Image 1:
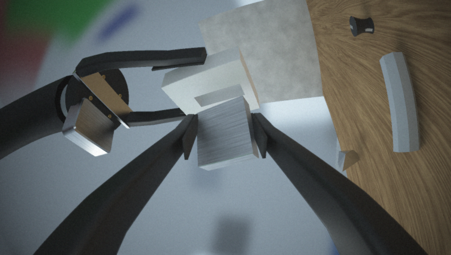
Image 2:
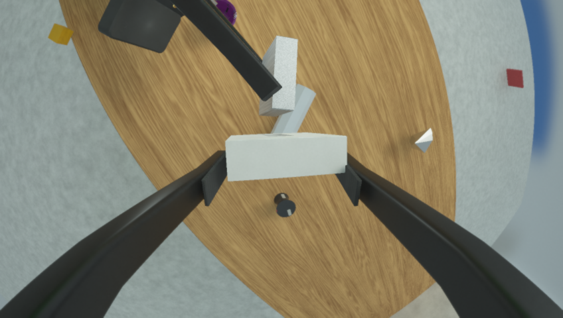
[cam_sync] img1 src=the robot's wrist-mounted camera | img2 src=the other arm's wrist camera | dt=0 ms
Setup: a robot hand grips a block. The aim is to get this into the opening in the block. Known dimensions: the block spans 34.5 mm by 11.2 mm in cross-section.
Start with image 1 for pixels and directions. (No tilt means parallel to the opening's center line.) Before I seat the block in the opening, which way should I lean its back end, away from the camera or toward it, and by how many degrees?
Toward the camera, by 4 degrees.
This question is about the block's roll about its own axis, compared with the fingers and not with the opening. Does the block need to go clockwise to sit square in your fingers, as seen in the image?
Yes
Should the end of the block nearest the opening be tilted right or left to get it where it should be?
right
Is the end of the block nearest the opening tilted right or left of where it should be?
left
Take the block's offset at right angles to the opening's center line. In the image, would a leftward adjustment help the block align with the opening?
Yes
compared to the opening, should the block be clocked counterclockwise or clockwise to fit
clockwise
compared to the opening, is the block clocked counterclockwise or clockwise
counterclockwise
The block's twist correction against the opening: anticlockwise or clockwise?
The twist correction is clockwise.
